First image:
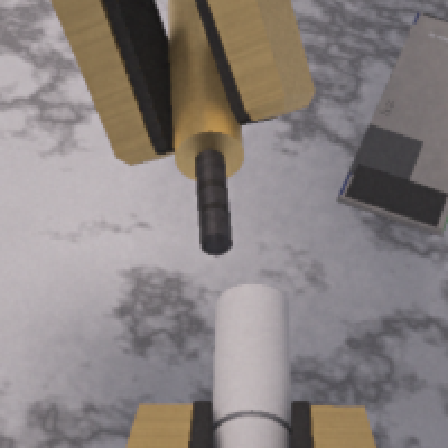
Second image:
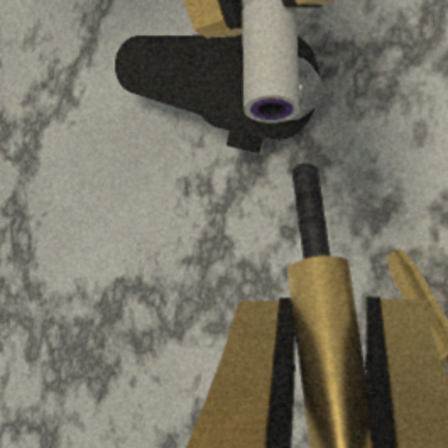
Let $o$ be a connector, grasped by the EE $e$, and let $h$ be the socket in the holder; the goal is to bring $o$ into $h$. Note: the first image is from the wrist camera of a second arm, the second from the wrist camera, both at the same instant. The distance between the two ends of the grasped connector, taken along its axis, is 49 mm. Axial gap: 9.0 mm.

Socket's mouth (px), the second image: (271, 109)
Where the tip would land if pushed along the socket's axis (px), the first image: (214, 315)
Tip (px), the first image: (216, 248)
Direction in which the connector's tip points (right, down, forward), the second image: [-0.13, -0.93, 0.33]
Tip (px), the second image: (304, 167)
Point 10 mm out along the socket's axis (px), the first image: (253, 232)
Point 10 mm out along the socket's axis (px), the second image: (273, 177)
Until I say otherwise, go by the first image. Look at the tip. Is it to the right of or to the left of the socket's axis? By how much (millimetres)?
3.8 mm left
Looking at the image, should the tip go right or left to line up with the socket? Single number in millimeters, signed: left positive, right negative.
-3.8
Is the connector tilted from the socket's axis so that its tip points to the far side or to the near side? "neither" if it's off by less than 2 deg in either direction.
Near side
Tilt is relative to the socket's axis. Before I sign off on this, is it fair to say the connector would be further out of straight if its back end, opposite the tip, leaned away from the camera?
Yes
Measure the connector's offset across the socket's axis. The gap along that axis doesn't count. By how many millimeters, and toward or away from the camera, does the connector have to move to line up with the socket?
1.5 mm toward the camera.
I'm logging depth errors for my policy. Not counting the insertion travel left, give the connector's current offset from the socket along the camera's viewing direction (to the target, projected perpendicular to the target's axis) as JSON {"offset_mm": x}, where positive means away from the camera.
{"offset_mm": 1.5}
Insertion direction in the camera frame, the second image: [-0.04, -0.94, 0.34]
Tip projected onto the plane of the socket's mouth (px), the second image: (302, 106)
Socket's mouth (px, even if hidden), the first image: (252, 307)
